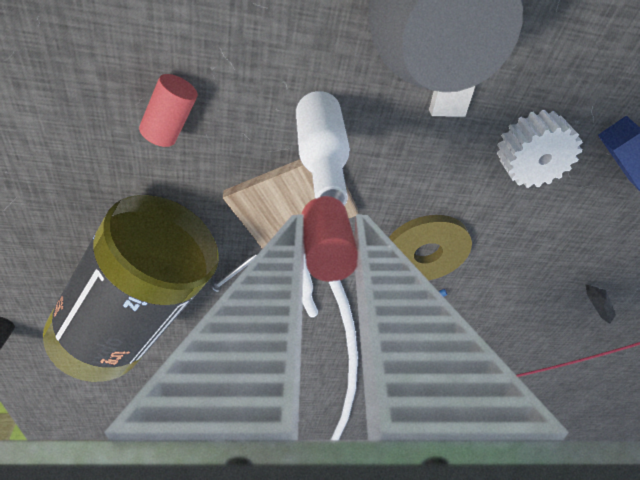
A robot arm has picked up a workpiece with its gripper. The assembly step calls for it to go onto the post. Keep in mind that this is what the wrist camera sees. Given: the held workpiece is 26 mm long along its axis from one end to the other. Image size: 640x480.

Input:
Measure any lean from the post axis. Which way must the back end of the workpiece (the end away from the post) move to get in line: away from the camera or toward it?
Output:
Away from the camera
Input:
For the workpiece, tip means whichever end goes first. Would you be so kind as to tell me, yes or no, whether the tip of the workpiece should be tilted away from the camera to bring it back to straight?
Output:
No
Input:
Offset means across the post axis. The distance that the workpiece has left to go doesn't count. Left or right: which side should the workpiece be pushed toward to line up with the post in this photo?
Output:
right
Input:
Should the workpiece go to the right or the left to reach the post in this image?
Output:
The right
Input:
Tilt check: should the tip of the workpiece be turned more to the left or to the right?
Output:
right
